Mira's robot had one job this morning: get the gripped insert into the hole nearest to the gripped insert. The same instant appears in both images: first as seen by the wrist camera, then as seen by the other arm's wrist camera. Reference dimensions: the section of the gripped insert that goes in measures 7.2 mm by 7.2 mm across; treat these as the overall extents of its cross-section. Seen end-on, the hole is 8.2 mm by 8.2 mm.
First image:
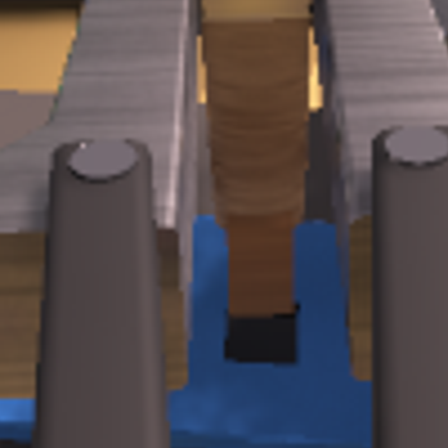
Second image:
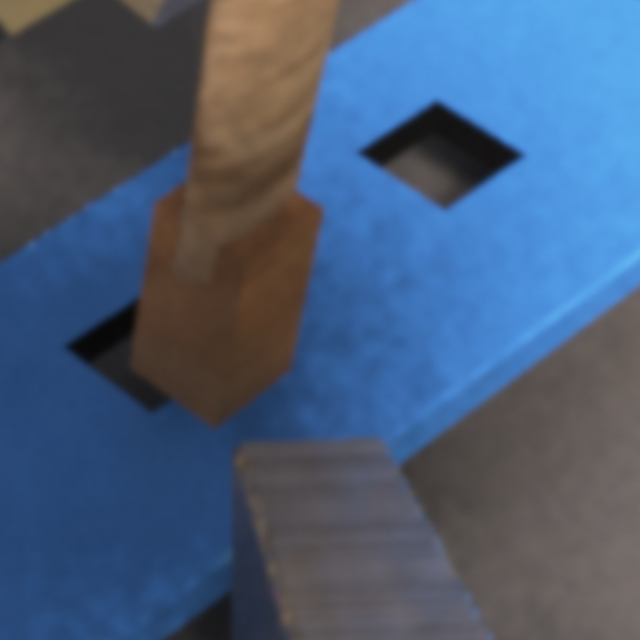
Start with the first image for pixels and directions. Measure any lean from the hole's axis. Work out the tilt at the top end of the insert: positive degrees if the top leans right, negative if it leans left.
-3°
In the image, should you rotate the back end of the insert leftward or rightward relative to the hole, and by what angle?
Rightward, 3°
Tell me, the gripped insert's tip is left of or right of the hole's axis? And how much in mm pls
0 mm
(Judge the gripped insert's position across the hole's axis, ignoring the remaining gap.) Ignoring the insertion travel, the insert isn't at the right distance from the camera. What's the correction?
Bring it closer to the camera.
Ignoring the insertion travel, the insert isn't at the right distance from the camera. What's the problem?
It's too far from the camera.
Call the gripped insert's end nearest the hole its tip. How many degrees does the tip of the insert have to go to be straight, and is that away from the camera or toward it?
5°, away from the camera
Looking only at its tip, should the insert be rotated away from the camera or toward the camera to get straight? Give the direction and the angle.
Away from the camera, 5°
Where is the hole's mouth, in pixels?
(262, 331)
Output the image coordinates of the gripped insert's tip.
(260, 291)
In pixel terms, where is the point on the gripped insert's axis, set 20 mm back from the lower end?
(258, 165)
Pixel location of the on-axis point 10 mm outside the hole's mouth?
(265, 277)
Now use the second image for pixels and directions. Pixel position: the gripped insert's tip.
(209, 372)
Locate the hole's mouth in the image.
(153, 348)
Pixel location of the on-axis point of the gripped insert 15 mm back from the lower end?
(240, 200)
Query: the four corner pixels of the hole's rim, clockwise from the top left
(63, 346), (155, 285), (244, 349), (151, 413)
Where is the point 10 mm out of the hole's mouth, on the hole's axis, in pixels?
(154, 233)
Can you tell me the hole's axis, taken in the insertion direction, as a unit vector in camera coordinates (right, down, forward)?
[0.03, 0.71, 0.70]
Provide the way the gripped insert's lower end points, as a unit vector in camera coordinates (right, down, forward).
[-0.08, 0.68, 0.73]
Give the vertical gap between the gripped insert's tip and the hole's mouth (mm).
1
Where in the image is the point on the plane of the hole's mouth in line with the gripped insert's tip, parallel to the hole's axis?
(209, 382)
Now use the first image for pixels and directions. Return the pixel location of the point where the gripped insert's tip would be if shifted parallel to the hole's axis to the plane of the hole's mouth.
(260, 295)
